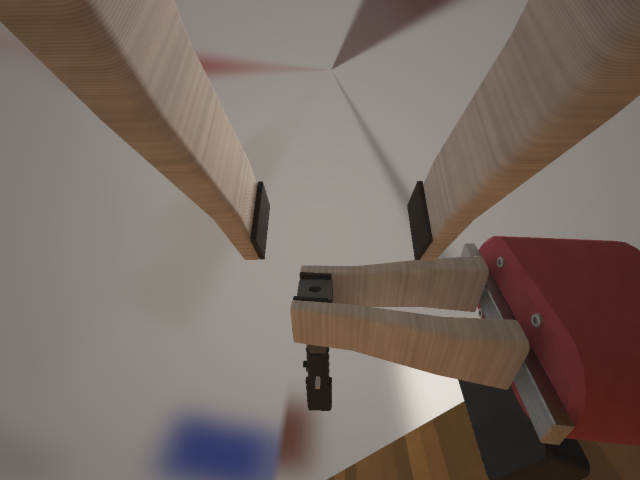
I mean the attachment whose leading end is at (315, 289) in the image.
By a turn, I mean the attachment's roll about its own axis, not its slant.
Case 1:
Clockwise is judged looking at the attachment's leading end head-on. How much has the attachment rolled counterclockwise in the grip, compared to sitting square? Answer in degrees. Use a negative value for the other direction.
5
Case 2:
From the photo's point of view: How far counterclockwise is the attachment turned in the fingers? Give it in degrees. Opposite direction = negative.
5
